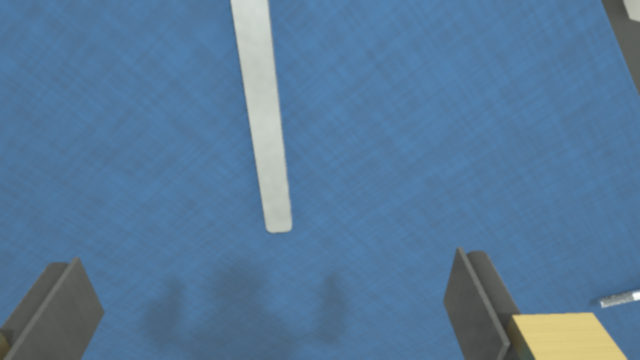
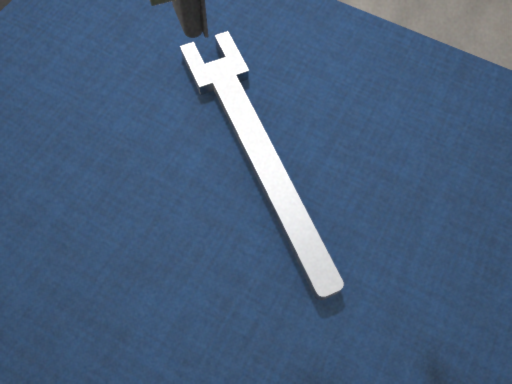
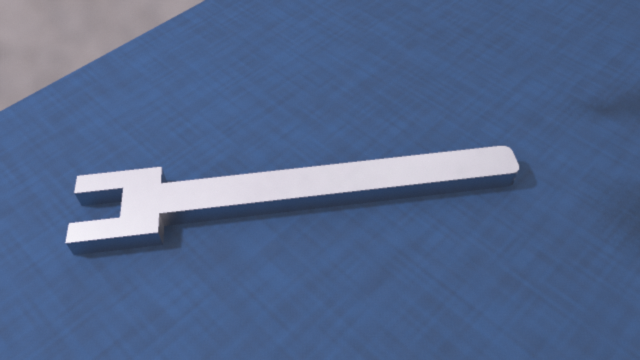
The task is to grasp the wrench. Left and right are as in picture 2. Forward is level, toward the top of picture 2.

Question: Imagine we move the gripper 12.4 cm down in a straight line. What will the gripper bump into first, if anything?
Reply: Nothing
